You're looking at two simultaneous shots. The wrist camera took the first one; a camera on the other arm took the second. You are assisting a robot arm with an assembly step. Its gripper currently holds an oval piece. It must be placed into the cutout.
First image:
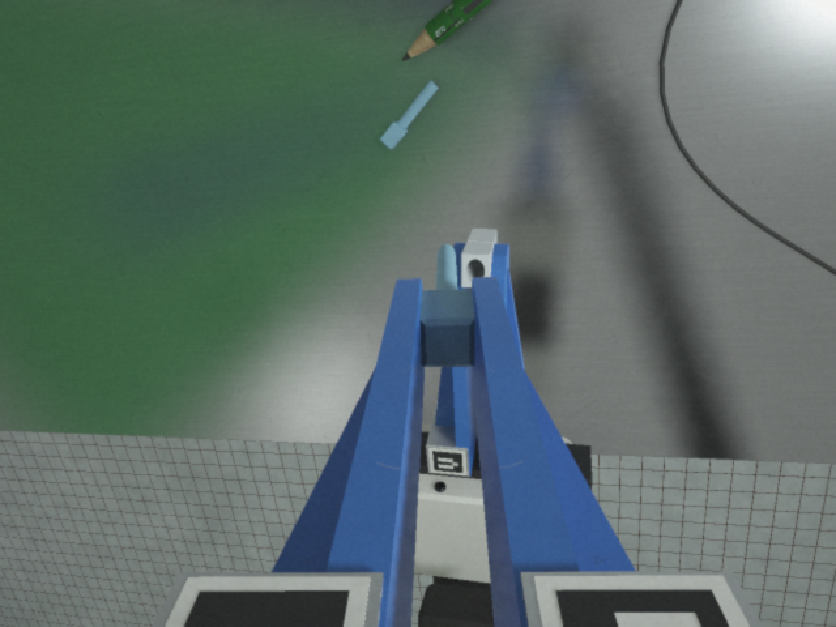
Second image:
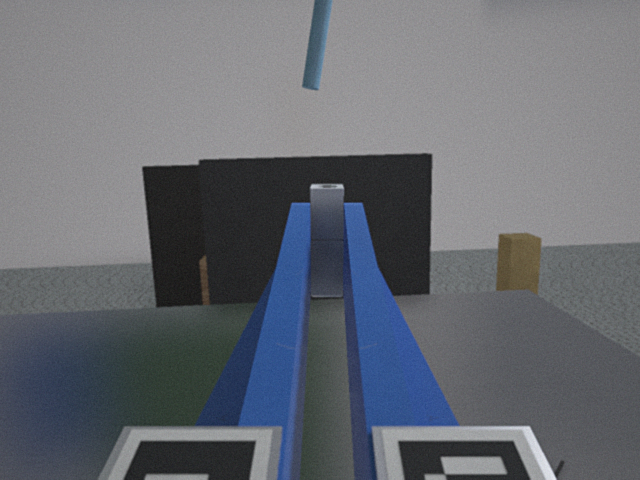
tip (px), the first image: [446, 257]
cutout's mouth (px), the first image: [475, 271]
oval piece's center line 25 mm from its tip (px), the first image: [446, 291]
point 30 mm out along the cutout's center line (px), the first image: [462, 308]
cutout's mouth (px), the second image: [327, 186]
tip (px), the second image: [310, 88]
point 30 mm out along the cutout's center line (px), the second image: [327, 69]
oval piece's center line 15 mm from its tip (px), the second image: [318, 33]
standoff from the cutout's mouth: 26.9 mm
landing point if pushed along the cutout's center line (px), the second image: [311, 182]
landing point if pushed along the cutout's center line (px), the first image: [460, 229]
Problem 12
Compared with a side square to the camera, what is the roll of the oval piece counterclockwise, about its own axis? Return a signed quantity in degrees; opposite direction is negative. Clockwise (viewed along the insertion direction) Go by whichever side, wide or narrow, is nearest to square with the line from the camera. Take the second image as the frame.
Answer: -3
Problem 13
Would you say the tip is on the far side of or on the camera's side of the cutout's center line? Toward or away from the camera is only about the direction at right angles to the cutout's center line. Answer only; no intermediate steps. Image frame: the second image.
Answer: far side
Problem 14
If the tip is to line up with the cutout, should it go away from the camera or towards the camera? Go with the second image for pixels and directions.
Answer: towards
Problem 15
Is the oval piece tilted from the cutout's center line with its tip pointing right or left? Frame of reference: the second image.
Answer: left
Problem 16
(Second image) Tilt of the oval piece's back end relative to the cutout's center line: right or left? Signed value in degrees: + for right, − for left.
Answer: 9
